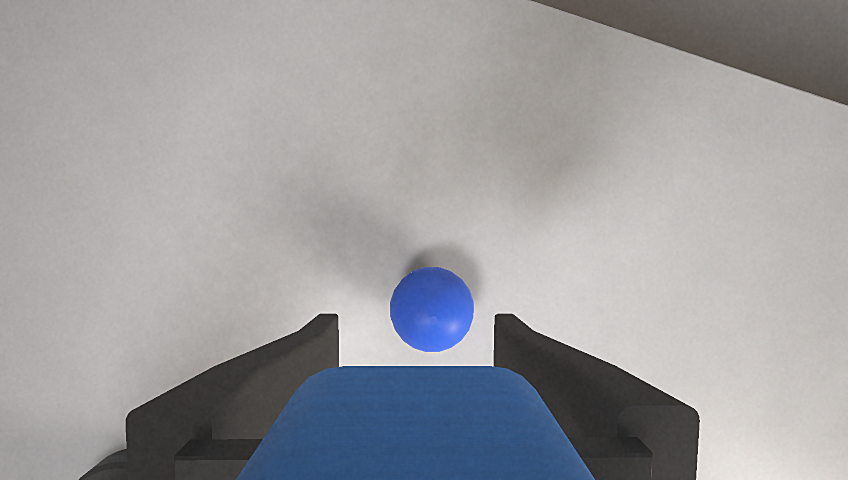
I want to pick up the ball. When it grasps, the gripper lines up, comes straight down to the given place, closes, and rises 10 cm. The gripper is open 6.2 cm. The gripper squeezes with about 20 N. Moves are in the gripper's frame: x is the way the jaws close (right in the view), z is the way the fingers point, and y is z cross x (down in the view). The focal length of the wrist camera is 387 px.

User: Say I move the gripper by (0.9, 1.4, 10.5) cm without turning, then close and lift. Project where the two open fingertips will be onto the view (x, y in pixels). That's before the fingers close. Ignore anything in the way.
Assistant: (384, 309) and (476, 309)

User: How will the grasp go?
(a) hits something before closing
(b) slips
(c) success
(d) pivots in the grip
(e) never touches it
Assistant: c

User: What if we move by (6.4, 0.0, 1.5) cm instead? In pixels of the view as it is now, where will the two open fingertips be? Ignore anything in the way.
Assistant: (491, 329) and (631, 329)

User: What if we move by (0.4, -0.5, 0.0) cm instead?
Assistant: (348, 329) and (503, 329)
